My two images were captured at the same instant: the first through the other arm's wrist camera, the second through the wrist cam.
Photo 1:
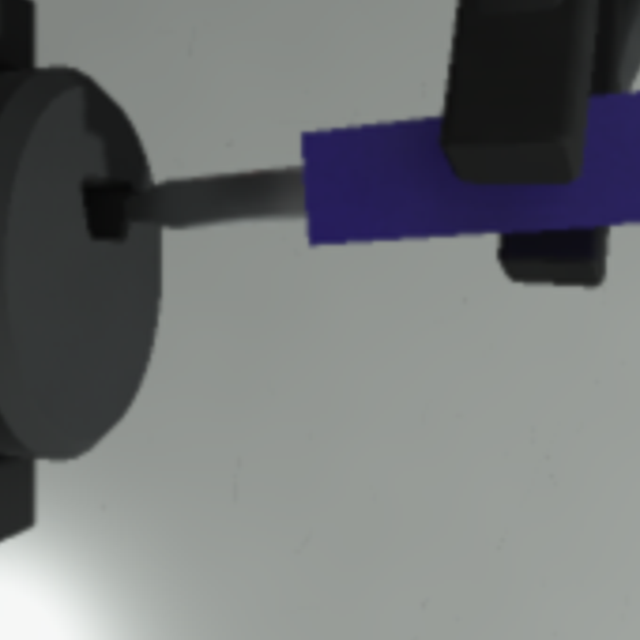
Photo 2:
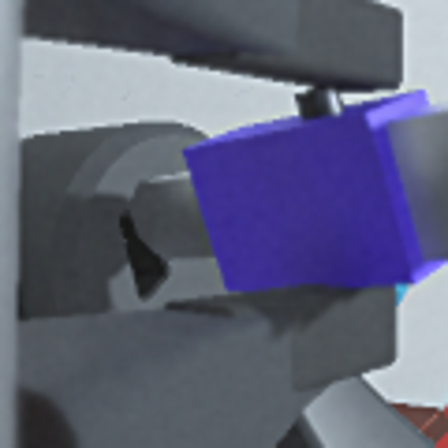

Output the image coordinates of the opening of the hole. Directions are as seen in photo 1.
(108, 209)

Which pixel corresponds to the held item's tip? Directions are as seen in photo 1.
(131, 210)

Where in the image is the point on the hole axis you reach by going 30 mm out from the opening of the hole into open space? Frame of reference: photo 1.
(415, 199)

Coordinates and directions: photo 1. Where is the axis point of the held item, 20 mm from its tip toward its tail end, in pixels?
(320, 192)

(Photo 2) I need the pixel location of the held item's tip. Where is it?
(139, 218)

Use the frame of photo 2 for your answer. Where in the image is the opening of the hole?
(146, 251)

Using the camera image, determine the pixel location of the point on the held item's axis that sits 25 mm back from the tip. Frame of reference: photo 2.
(261, 203)

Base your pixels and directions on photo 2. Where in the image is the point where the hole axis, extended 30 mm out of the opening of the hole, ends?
(311, 253)

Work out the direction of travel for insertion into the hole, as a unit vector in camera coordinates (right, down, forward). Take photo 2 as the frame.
[-0.79, 0.04, 0.61]

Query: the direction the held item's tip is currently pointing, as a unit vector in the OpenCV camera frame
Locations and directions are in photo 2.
[-0.74, 0.10, 0.67]

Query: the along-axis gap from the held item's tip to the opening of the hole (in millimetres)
0.4

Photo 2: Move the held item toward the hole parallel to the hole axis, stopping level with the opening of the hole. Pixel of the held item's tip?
(137, 218)

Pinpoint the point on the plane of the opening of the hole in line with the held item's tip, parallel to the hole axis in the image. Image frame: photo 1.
(127, 210)

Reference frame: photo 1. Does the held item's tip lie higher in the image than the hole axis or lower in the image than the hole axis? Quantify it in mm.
0.1 mm lower

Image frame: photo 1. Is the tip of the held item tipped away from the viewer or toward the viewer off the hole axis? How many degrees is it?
5 degrees toward

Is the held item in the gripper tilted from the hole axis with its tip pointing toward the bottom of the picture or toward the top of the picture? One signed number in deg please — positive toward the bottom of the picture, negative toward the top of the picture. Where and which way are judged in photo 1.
3

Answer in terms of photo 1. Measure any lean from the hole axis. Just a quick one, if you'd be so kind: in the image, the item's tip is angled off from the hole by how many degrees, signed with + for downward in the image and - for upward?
+3°

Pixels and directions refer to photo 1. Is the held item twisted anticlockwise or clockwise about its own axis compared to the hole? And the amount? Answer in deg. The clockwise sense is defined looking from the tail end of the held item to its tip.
2 degrees anticlockwise

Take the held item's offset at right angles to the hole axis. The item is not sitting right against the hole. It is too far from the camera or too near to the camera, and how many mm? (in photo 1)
Too far from the camera, by 4.9 mm.

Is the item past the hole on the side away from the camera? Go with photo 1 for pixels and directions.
Yes

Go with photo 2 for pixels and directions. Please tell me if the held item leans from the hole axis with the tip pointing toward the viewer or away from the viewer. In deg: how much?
5 degrees away

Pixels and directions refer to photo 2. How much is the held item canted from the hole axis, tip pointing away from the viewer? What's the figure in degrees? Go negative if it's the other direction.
5
